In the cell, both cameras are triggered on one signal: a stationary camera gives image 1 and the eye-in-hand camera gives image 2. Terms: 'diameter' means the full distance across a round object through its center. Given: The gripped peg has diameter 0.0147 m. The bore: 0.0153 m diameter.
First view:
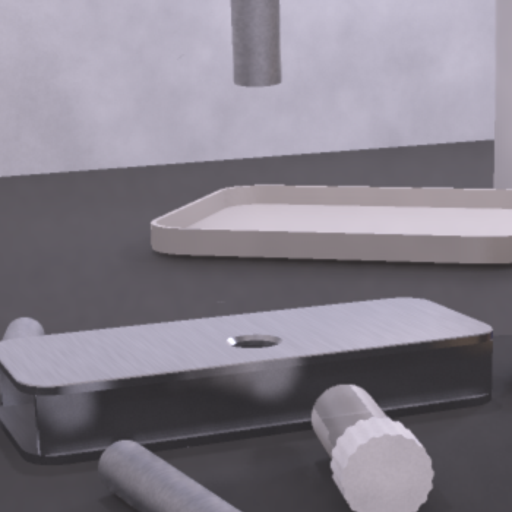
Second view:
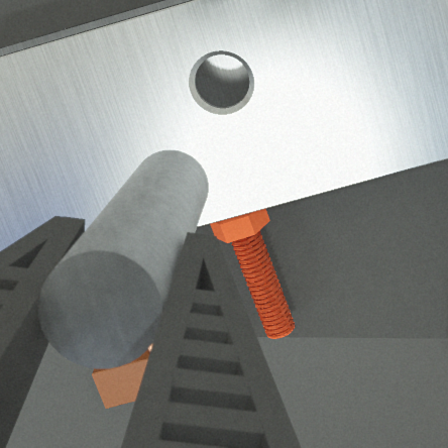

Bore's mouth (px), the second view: (221,83)
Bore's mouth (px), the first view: (254,341)
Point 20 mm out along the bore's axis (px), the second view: (215,101)
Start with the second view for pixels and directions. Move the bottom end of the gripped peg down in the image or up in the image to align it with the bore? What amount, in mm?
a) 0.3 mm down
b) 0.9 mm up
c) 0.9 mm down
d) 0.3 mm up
b
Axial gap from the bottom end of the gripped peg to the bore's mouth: 81.4 mm
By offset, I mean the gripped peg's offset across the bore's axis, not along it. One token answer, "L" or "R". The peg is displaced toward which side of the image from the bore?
L
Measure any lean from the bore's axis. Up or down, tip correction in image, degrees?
Up 8°
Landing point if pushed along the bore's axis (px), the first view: (264,340)
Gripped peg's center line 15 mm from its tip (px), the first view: (256,32)
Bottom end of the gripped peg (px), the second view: (170,187)
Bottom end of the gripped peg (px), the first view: (257,82)
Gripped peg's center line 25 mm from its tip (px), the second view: (152,218)
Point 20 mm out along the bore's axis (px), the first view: (252,280)
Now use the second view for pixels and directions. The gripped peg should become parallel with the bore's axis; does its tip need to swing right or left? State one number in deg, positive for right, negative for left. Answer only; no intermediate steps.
1
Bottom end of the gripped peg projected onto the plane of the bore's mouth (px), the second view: (210,86)
